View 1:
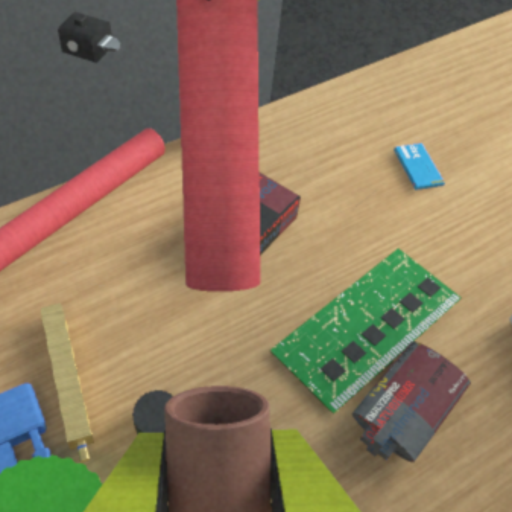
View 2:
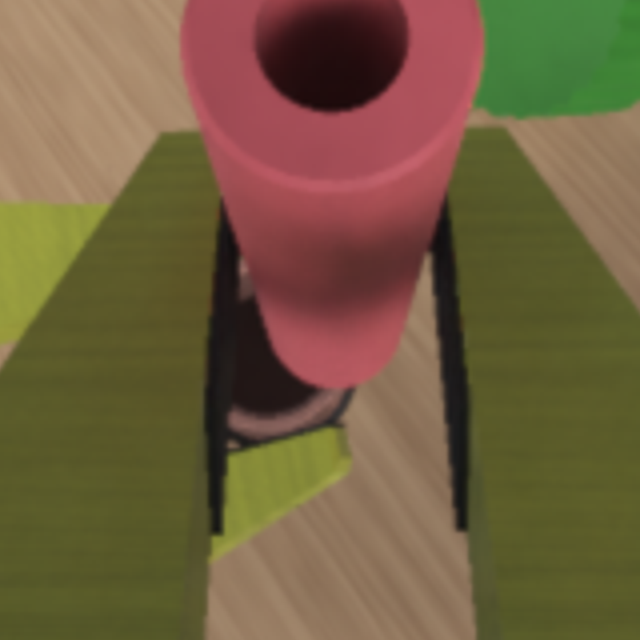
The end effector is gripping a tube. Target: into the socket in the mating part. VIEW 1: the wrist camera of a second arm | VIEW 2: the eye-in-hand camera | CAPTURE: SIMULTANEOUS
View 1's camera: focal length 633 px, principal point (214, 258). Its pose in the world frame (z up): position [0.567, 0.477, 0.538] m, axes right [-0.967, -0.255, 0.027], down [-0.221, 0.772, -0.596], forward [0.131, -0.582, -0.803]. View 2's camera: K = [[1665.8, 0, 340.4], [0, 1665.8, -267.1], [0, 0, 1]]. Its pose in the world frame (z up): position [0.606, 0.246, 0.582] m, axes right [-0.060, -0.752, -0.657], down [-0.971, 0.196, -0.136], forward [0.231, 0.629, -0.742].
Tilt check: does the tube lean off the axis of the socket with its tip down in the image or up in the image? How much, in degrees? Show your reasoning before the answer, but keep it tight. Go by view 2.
Tip at (335, 314)
50 mm back along its center line: (334, 252)
If it were straight, that would be at (335, 252)
The difference has a component of 0.1 px down in the image
At about 10.31 px/mm, that's 0.1 / 10.31 = 0.0 mm
Its back end leans asin(0.0 / 50) = 0° that way
Answer: 0°
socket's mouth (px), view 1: (217, 404)
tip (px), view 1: (223, 283)
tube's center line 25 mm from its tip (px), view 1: (220, 175)
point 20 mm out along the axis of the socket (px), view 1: (215, 319)
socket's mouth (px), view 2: (267, 339)
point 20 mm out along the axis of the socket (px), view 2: (261, 322)
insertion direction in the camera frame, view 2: [0.00, 0.44, 0.90]
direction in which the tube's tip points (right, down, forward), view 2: [0.00, 0.44, 0.90]
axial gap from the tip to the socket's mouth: 26.0 mm
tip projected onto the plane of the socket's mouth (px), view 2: (336, 337)
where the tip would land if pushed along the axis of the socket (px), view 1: (225, 388)
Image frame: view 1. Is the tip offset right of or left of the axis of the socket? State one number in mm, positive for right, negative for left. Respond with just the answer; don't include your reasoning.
+2.0
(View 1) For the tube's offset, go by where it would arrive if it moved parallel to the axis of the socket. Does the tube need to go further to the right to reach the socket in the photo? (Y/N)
N
